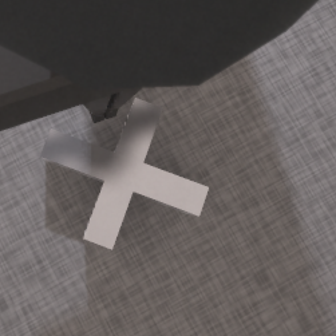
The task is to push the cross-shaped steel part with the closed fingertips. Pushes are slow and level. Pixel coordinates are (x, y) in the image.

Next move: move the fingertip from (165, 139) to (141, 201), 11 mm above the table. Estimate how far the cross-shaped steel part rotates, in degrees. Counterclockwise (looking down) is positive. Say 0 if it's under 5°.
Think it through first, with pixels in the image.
In the image, it goes mostly down.
The center of mass is at (121, 173).
The push's line passes right of the center of mass.
Pushing down, right of the center of mass, turns it clockwise.
Answer: -29
